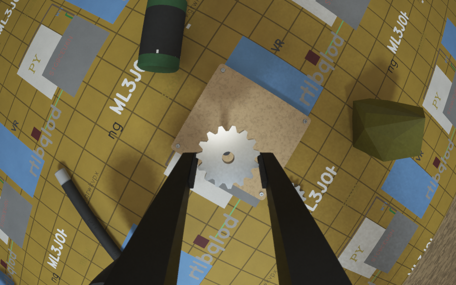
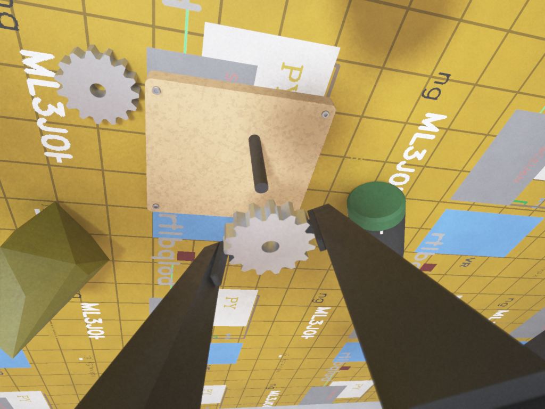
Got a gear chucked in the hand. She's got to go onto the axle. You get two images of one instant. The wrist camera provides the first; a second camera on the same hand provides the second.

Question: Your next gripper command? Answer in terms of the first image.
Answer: It's lined up and straight, so guide it straight on.
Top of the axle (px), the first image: x=225, y=150
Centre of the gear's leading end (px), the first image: x=227, y=155
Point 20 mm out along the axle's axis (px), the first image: x=227, y=154
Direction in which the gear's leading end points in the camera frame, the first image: [-0.05, -0.09, 1.00]
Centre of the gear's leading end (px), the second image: x=268, y=232
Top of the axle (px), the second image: x=261, y=188
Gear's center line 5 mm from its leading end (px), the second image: x=269, y=241
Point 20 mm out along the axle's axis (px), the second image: x=266, y=217
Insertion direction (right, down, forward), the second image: [-0.11, -0.69, 0.72]
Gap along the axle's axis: 28.5 mm
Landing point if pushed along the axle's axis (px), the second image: x=261, y=188
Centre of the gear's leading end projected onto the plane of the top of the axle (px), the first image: x=225, y=150
